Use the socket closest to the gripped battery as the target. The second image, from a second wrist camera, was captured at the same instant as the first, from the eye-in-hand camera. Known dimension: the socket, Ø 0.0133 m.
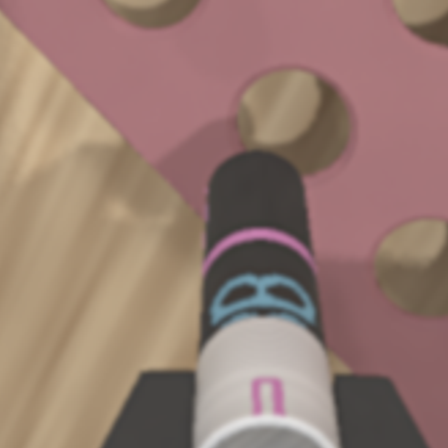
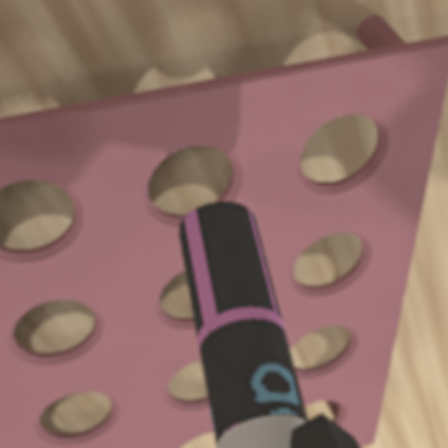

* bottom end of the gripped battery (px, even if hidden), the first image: [256, 194]
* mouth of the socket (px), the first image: [291, 128]
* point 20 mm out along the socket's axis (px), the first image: [265, 203]
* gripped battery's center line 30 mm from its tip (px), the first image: [262, 362]
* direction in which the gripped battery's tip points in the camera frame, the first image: [0.01, -0.38, 0.93]
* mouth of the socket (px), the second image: [193, 187]
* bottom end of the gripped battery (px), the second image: [217, 226]
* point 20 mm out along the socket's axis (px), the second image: [237, 280]
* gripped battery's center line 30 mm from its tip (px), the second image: [261, 427]
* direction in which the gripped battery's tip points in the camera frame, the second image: [-0.18, -0.76, 0.62]
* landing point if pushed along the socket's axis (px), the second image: [190, 170]
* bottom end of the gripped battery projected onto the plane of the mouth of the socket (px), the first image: [273, 148]

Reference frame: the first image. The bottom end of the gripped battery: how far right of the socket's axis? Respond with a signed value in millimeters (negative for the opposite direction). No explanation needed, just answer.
-1.2

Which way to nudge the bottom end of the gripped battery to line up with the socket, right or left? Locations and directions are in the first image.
right

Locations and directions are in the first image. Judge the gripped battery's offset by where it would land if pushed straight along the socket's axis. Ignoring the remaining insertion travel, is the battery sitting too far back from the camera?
Yes.

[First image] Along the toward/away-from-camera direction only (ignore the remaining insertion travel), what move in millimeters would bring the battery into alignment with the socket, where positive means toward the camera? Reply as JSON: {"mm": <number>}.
{"mm": 3.0}
